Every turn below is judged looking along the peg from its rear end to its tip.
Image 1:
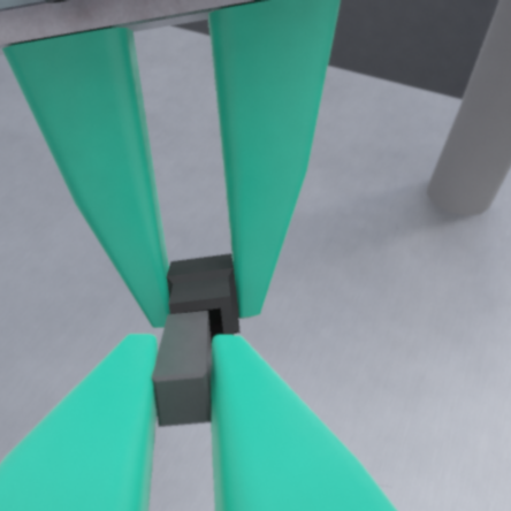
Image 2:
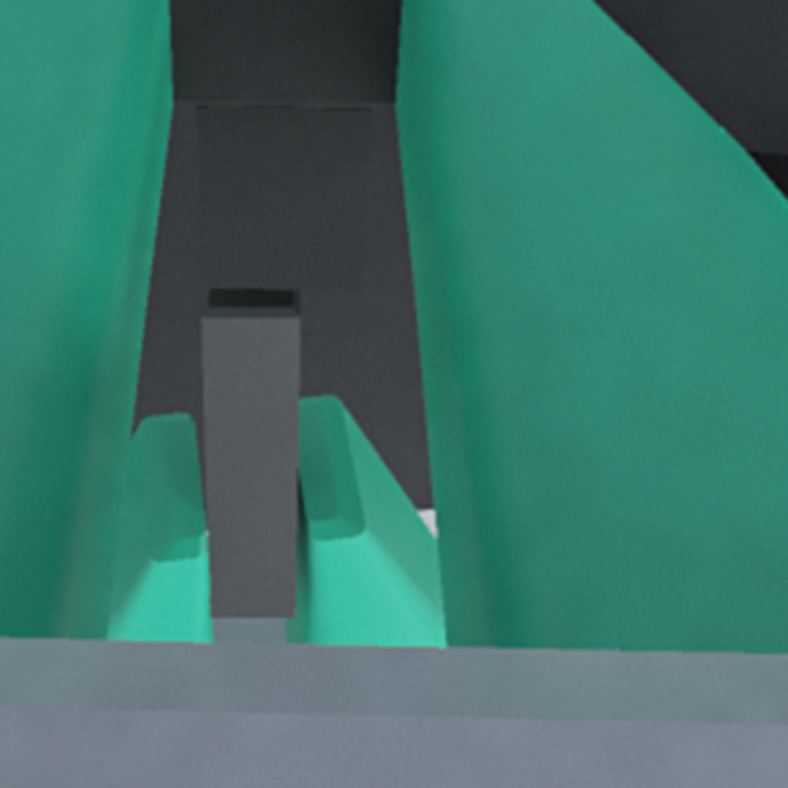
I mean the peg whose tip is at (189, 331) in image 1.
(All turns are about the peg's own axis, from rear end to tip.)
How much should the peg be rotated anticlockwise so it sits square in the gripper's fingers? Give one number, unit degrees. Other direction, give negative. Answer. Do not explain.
-7
